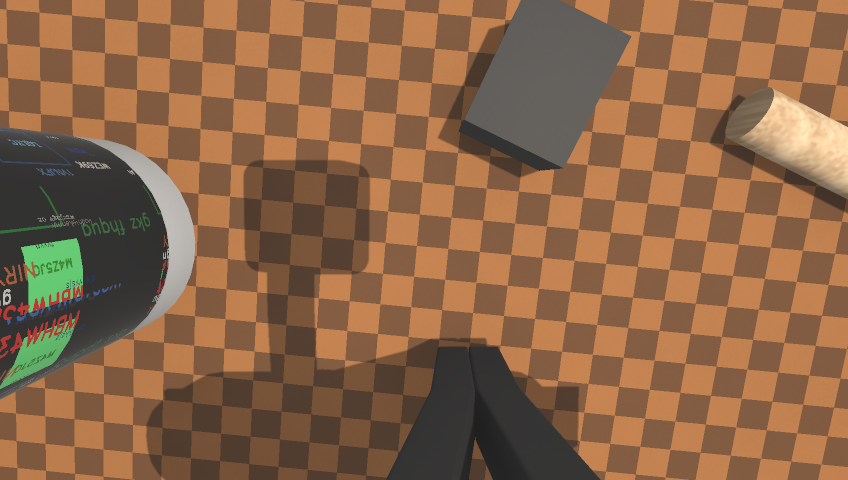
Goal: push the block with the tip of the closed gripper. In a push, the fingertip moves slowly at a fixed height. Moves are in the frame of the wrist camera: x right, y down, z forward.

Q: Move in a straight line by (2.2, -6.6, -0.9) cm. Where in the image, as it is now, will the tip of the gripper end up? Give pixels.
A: (545, 151)

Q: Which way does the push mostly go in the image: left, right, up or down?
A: up

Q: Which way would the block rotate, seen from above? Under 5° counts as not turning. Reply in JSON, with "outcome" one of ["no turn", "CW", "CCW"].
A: {"outcome": "CCW"}
